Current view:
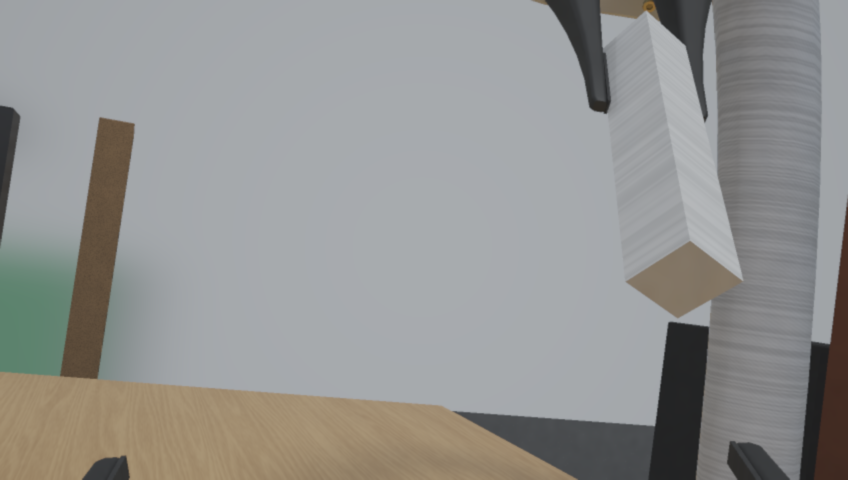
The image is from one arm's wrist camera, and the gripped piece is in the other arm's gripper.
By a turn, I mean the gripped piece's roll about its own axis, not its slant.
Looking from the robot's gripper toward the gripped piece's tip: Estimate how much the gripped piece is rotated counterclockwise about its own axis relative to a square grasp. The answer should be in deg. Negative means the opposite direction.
+31.9
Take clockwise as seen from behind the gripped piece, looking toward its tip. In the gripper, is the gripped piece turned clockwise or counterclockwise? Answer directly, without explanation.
Counterclockwise
